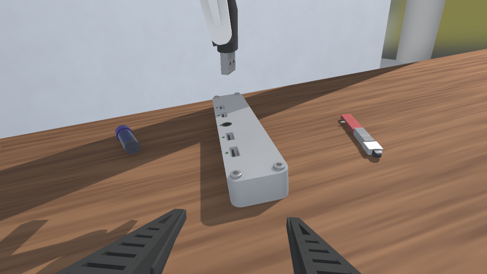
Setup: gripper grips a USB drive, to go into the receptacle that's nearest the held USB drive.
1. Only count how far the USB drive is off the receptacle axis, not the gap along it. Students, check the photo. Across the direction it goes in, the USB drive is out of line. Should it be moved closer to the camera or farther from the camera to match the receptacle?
Closer
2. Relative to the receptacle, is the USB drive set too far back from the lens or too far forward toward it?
Too far back from the lens, 3 mm.
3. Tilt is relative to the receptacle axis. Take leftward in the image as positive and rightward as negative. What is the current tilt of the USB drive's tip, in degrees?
6°
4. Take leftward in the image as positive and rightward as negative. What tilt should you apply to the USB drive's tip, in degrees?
-6°
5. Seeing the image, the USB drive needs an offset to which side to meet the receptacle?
The left
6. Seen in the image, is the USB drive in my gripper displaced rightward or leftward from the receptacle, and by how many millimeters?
Rightward, 3 mm
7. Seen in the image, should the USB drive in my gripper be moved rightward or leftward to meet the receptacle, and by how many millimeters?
Leftward, 3 mm
